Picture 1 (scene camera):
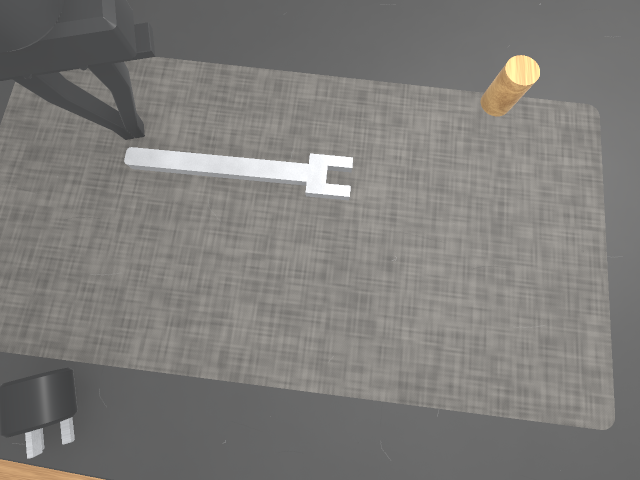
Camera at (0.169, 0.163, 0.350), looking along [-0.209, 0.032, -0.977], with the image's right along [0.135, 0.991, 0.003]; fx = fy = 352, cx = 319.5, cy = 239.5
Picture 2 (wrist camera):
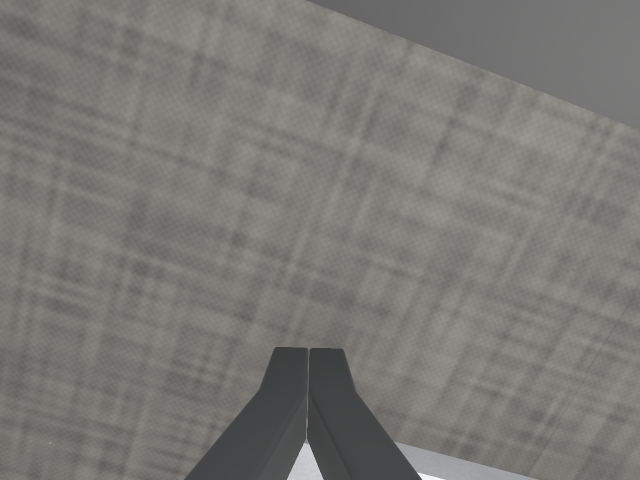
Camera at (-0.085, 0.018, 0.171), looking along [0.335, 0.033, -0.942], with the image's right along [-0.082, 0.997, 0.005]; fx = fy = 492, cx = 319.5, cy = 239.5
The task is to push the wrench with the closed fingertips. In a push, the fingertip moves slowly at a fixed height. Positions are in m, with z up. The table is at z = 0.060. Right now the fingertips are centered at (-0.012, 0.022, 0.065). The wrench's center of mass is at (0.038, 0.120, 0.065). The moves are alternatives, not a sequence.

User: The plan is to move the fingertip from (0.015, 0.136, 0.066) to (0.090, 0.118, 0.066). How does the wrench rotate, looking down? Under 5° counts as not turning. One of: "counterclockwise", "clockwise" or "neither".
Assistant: clockwise

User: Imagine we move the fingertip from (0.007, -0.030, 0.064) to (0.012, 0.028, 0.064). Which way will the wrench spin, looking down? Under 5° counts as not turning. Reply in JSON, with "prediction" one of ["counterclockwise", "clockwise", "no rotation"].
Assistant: {"prediction": "no rotation"}

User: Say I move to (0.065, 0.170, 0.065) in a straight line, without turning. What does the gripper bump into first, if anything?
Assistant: The wrench

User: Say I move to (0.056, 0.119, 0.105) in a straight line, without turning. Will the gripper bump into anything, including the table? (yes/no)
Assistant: no

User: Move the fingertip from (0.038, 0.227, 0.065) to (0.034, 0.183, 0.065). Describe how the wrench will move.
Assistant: It slides along with almost no turn.

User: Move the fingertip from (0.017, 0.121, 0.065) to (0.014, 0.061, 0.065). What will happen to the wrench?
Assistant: It slides along with almost no turn.

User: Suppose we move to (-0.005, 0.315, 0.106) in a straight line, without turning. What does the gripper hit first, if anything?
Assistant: Nothing

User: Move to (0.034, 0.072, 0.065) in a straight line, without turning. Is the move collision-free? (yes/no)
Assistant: no

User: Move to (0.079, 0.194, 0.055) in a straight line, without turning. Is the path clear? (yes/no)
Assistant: no

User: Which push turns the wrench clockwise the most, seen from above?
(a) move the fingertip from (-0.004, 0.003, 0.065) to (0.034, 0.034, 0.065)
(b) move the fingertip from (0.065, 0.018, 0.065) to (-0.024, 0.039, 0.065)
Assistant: (b)
